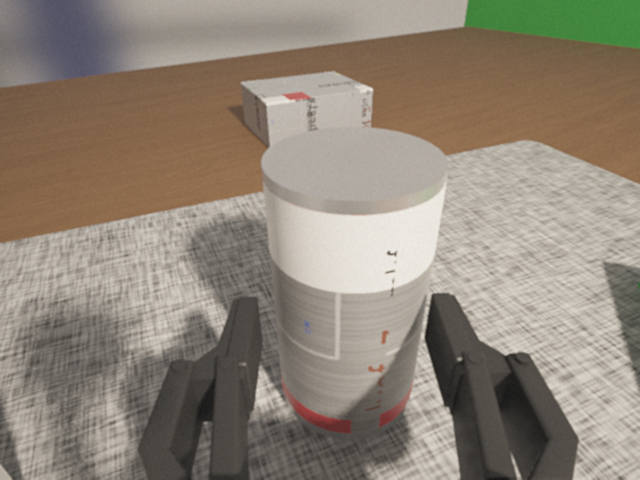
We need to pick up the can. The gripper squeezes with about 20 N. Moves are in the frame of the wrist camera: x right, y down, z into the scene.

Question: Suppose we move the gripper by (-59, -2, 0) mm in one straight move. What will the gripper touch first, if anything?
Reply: The can

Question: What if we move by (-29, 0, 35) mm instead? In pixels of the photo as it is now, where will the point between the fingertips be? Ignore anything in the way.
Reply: (280, 304)

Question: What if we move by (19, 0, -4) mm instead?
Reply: (393, 320)

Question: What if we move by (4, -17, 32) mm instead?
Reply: (348, 269)

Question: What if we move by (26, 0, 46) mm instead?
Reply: (390, 301)
